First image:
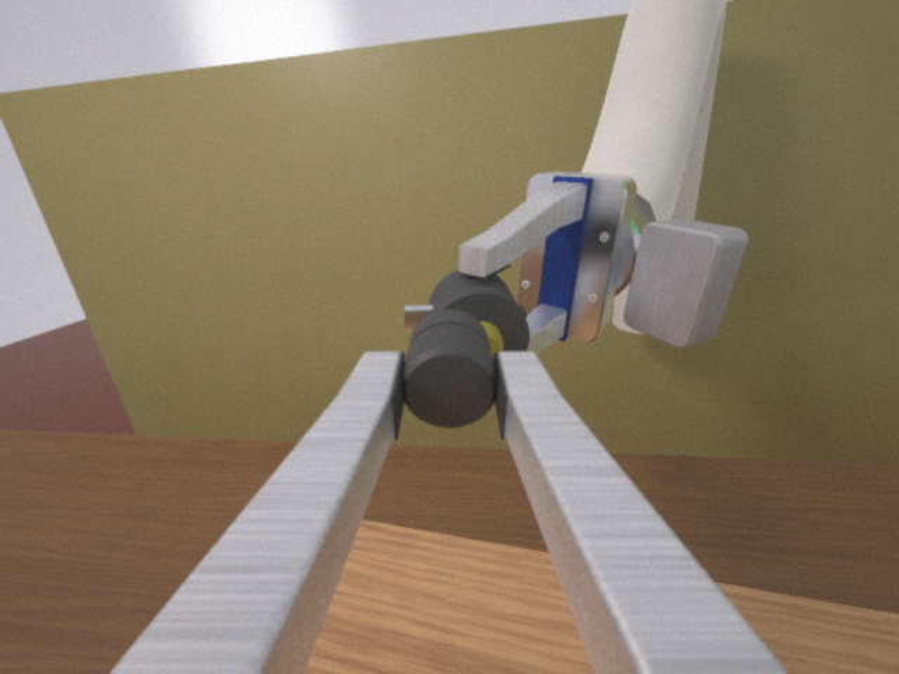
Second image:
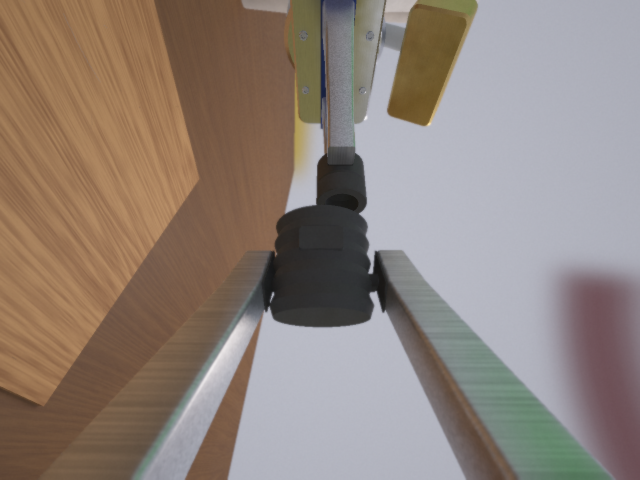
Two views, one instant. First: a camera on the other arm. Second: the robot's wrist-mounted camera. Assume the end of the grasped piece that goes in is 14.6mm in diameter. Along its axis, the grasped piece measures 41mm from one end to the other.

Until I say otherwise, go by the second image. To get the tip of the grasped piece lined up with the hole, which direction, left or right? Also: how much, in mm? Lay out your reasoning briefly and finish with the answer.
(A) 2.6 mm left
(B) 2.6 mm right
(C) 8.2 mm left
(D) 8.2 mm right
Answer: Tip at (321, 212), hole at (341, 204)
Gap along the axis ≈ 12.6 mm
Pushed straight in, it lands at (322, 188)
Its miss has a component of 19.1 px left
Scale that way ≈ 2.32 px/mm
Offset = 19.1 / 2.32 = 8.2 mm
=> D
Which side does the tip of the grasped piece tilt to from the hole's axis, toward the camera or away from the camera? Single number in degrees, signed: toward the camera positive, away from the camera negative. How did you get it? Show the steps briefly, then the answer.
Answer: If it were straight, the grasped piece would be seen about 54° from end-on
It's seen about 58° from end-on
Its tail end leans 58 - 54 = 4° away from the camera, so its tip points toward the camera
=> 4
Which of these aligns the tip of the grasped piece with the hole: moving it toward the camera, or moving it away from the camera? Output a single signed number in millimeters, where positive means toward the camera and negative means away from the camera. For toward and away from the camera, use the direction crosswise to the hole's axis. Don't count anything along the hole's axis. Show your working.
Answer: The second image: tip at (321, 212), hole at (341, 204)
The first image: tip at (483, 351), hole at (449, 345)
Let g be the gap along the axis, d the offset away from the second image's camera, and s the offset to the right in the second image
s ≈ -8.2 mm
In the second image it looks 2.8 mm out along the axis: 0.79 g + 0.61 d + 0.02 s = 2.8
In the first image it looks 11.0 mm across the axis (right is positive): -1.0 d + 0.05 s = 11.0
Solving: g = 12.6 mm, d = -11.4 mm
=> -11.4
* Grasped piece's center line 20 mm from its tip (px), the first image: (475, 325)
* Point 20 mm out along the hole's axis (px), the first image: (449, 317)
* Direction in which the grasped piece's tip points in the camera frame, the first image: [0.06, 0.44, -0.89]
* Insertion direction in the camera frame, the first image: [0.00, 0.44, -0.90]
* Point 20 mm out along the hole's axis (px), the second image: (342, 243)
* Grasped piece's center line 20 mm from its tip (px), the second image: (321, 259)
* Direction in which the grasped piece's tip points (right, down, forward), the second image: [0.00, -0.89, 0.45]
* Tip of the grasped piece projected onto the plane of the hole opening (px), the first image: (486, 371)
